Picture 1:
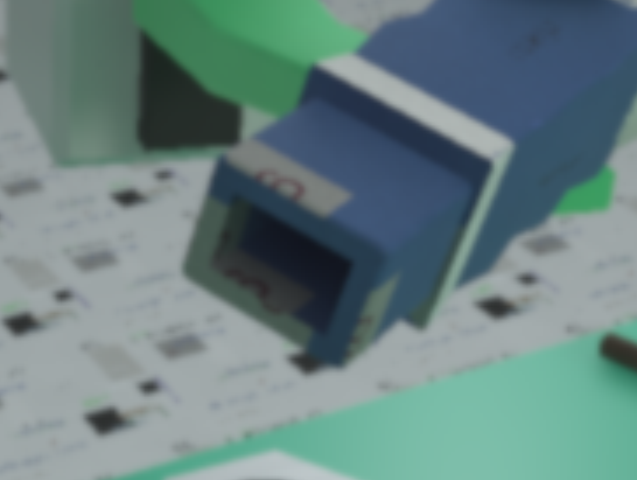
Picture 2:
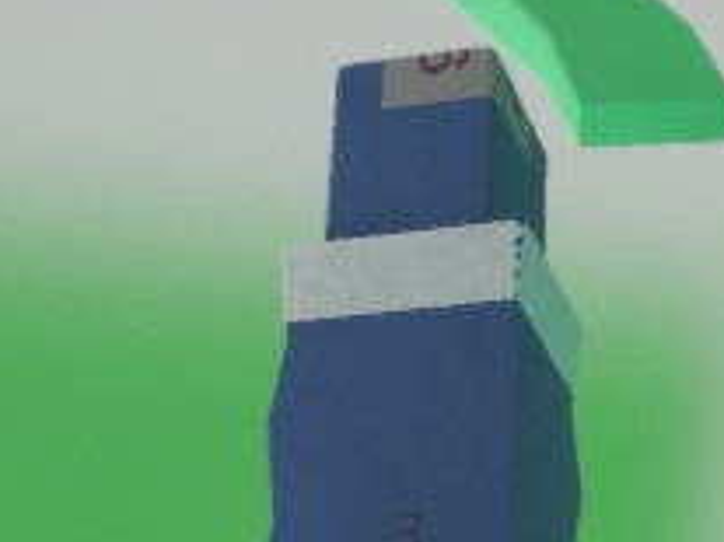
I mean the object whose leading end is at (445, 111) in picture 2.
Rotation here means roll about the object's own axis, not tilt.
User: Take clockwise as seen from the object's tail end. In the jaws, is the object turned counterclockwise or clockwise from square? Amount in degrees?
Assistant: Counterclockwise, 15 degrees
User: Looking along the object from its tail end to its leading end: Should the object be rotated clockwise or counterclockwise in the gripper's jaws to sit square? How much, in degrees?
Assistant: Clockwise, 15 degrees
